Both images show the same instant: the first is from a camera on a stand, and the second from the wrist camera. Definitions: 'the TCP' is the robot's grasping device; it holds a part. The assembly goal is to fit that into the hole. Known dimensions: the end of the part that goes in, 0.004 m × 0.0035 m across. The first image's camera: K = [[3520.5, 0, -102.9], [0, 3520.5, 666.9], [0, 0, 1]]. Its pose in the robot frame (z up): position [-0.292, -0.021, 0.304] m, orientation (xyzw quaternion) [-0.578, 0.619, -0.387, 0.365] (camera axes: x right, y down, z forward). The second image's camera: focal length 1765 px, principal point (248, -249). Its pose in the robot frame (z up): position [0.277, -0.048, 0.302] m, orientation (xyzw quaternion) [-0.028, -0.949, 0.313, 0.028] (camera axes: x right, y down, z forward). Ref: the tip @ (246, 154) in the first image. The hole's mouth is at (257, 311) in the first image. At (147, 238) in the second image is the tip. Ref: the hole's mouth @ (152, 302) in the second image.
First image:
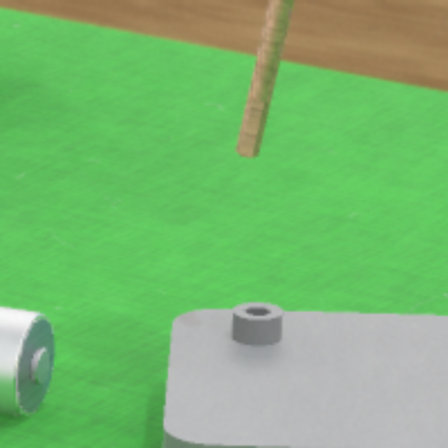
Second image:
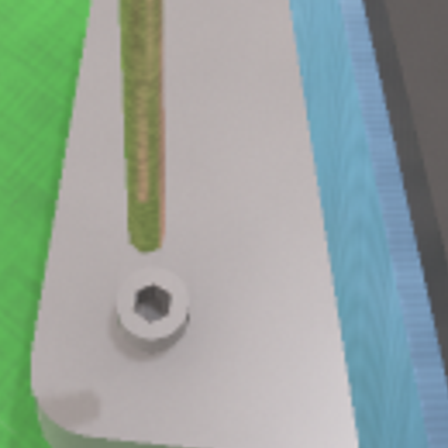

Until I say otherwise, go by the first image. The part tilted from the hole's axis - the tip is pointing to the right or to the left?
Left
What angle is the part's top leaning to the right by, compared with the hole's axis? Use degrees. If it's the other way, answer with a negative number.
10
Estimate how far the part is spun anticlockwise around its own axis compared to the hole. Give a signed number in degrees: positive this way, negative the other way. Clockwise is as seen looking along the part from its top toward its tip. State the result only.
-6
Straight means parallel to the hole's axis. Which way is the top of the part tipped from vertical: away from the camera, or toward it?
away
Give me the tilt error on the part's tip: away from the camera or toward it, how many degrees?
Toward the camera, 2°
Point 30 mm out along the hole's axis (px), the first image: (264, 143)
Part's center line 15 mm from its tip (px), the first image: (266, 69)
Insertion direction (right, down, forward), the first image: [0.01, 0.90, 0.43]
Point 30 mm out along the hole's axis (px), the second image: (150, 204)
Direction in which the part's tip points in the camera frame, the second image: [-0.02, 0.73, 0.68]
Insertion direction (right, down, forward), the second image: [-0.04, 0.60, 0.80]
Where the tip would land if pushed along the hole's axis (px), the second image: (149, 327)
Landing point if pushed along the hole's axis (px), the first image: (240, 310)
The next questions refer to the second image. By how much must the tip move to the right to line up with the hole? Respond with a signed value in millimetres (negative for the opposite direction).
0
